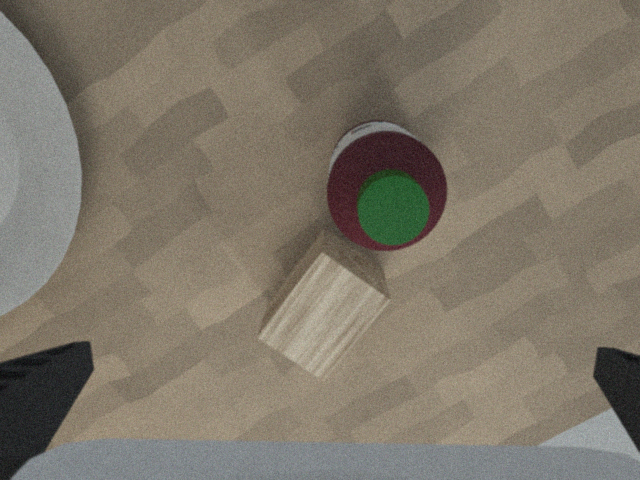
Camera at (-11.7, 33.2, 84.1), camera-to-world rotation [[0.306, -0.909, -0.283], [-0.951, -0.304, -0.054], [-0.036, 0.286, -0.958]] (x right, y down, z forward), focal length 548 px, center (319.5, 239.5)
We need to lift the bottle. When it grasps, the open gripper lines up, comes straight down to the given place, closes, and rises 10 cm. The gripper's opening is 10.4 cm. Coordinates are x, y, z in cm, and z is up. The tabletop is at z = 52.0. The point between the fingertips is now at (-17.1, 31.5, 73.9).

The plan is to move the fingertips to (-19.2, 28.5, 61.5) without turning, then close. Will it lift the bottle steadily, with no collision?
No

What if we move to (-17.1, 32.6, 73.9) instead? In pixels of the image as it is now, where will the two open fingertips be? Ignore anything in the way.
(38, 339) and (542, 345)
